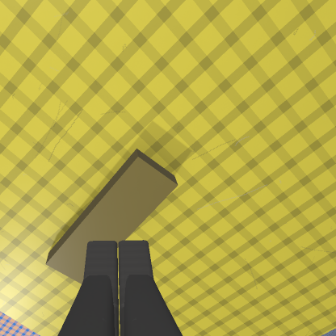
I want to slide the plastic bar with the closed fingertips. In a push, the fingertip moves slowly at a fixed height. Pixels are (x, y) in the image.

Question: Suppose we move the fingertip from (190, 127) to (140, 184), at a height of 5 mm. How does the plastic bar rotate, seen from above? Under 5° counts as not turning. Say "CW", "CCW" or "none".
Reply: none
